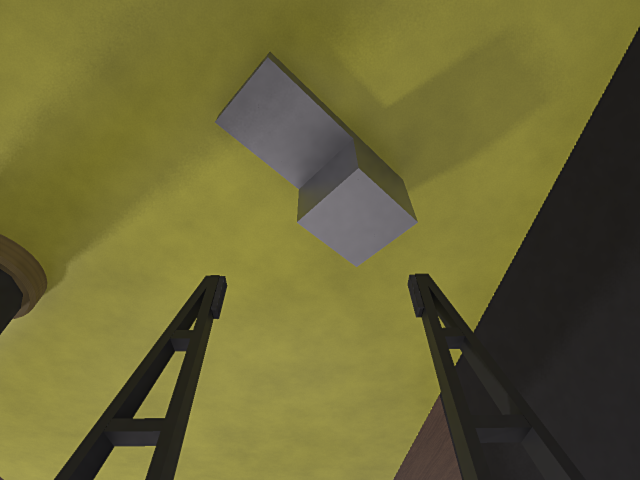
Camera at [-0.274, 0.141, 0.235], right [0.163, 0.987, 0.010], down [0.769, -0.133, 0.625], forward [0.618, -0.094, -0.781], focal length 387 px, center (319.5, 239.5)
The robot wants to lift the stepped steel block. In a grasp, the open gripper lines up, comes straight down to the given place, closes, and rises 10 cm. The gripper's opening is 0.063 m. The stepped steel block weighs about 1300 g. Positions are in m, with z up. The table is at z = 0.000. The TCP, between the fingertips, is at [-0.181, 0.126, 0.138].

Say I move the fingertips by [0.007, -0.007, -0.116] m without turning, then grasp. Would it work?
No.

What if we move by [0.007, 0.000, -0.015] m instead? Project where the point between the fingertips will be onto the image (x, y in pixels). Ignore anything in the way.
[320, 265]

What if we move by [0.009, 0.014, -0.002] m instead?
[359, 288]
